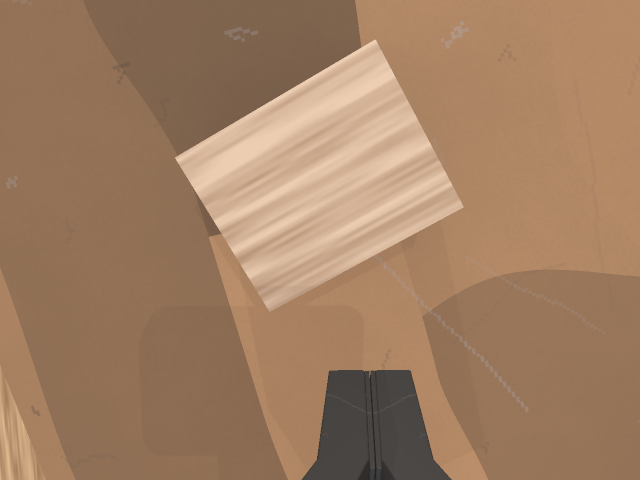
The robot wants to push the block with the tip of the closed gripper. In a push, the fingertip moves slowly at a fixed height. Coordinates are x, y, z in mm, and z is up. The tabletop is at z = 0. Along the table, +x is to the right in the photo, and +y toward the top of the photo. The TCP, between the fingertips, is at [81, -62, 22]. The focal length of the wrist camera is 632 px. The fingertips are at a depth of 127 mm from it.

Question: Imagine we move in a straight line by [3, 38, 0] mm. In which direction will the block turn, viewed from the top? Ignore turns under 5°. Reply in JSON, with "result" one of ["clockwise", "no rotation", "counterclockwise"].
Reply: {"result": "counterclockwise"}

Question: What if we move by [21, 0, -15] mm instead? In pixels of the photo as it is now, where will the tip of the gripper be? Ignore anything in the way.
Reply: [460, 364]

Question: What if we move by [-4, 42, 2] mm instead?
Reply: [353, 189]
